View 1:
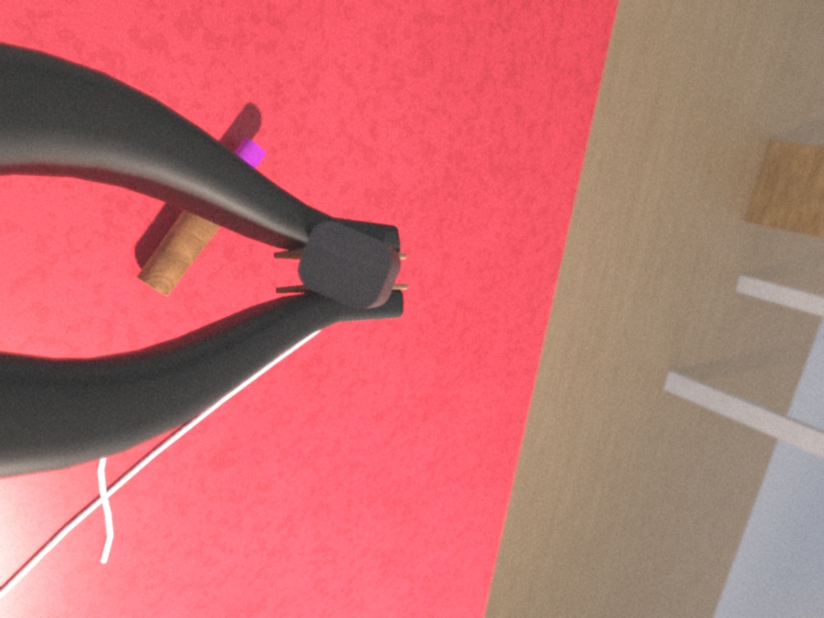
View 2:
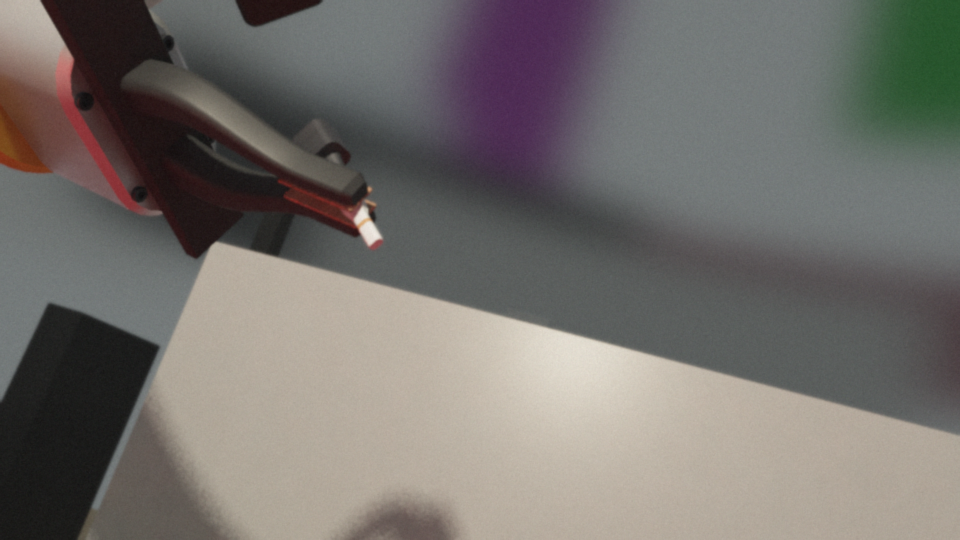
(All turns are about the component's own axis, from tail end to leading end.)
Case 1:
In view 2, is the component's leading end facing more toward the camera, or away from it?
Toward
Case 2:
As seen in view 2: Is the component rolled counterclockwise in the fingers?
Yes
